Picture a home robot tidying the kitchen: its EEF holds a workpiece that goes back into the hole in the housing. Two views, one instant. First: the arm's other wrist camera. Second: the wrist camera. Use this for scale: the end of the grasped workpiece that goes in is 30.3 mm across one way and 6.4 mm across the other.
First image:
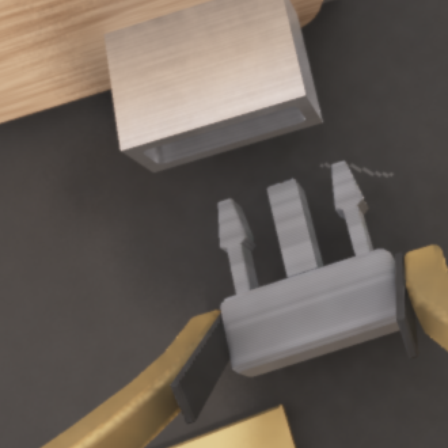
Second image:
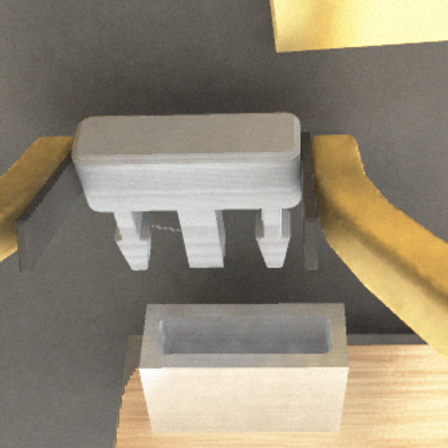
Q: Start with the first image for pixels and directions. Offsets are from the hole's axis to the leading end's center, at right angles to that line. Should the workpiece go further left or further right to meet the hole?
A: left
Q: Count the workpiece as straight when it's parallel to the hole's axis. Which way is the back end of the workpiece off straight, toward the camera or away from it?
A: Toward the camera, by 5°.
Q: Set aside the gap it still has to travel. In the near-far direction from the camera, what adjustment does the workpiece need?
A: Move it nearer the camera.
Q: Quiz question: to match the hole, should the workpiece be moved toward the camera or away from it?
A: Toward it
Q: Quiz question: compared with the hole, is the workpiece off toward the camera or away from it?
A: Away from it
